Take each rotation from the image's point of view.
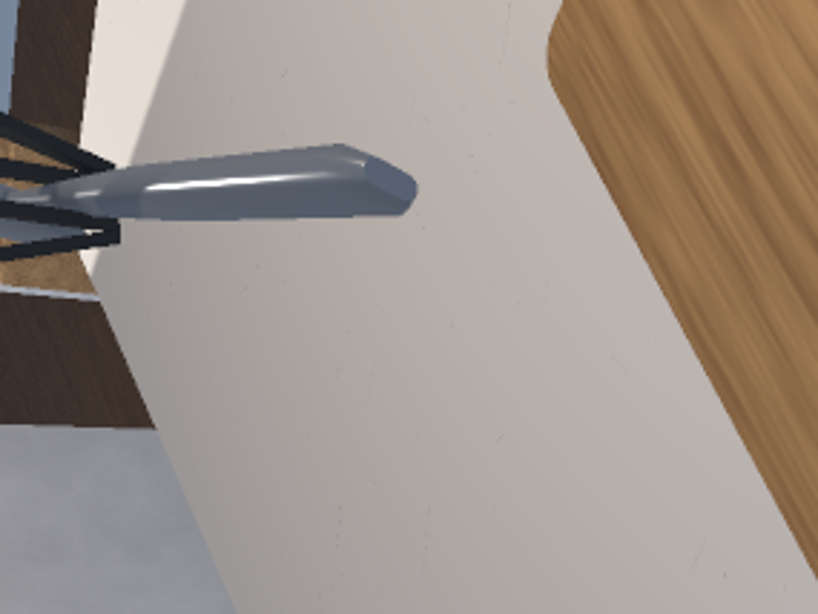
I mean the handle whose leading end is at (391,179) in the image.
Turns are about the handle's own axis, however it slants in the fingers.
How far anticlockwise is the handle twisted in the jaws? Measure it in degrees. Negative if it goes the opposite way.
-17
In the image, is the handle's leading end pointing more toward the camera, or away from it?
Toward
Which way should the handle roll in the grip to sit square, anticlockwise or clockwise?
Anticlockwise
